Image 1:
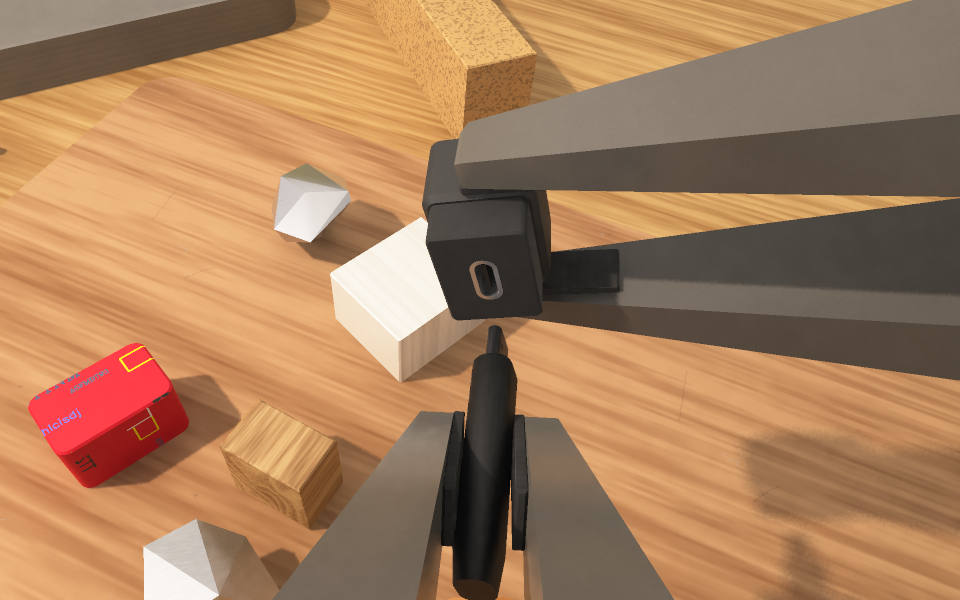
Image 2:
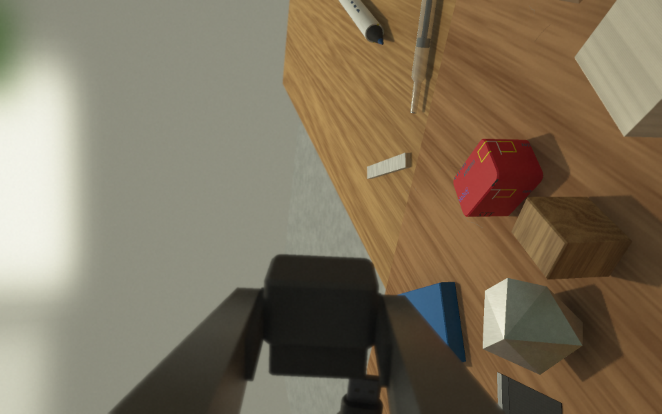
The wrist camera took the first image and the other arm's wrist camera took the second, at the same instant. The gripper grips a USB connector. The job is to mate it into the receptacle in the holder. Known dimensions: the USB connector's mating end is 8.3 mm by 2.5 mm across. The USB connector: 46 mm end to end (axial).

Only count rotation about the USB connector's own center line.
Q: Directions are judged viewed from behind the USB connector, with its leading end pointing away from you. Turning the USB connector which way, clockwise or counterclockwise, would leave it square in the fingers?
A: clockwise
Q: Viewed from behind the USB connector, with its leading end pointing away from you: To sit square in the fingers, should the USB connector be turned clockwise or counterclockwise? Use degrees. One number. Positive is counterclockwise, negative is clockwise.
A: -14
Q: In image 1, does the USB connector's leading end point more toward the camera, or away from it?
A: away
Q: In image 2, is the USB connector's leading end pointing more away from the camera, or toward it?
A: toward
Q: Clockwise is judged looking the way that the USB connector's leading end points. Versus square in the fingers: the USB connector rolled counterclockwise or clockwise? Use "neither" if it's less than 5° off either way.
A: counterclockwise
